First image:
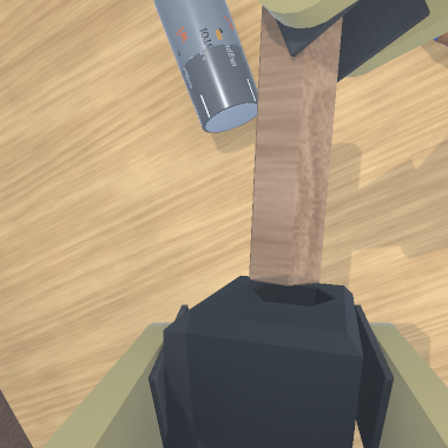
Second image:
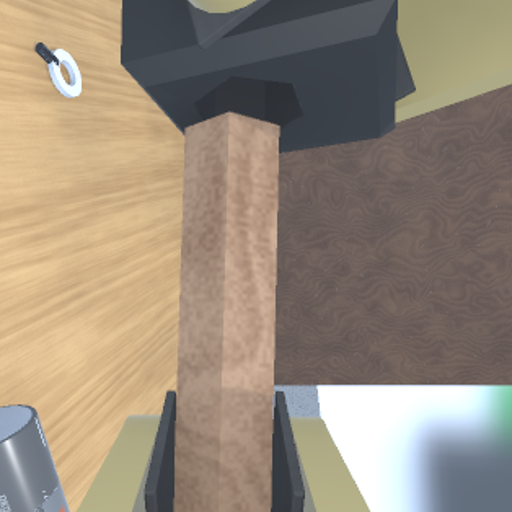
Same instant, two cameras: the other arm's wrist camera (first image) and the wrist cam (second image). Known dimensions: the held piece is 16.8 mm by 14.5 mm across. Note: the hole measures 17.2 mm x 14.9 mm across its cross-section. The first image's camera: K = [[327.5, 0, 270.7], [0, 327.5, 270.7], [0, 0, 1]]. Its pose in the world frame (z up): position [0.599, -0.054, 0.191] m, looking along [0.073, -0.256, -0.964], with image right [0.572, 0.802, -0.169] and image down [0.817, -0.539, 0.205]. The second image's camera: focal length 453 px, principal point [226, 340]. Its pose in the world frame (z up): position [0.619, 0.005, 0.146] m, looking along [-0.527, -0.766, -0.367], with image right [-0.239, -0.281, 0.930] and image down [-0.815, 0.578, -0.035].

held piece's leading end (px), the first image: [282, 278]
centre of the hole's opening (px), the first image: [293, 293]
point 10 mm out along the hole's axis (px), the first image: [296, 245]
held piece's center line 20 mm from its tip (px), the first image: [288, 184]
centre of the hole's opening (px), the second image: [250, 110]
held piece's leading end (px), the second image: [234, 138]
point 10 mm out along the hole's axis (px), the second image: [249, 174]
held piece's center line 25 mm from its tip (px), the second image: [230, 291]
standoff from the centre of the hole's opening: 2.3 mm
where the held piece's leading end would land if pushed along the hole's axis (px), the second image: [234, 124]
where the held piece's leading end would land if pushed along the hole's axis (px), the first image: [282, 288]
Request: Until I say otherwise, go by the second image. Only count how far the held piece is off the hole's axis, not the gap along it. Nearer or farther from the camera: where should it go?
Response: nearer
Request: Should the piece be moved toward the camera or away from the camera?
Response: toward the camera
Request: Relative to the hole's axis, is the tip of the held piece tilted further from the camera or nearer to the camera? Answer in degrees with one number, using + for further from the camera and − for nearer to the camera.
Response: 0
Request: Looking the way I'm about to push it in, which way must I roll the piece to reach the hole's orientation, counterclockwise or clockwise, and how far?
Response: Counterclockwise, 14°.
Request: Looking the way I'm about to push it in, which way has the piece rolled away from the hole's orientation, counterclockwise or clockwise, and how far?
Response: Clockwise, 14°.
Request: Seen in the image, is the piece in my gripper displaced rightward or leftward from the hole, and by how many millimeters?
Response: Leftward, 2.5 mm
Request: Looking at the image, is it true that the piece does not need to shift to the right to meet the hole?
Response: No
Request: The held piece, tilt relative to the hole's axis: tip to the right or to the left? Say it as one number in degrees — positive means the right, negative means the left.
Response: 1
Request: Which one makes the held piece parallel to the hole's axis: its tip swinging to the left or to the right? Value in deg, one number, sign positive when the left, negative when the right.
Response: 1
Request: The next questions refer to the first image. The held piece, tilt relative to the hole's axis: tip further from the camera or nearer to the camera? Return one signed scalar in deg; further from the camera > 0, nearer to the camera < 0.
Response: -1
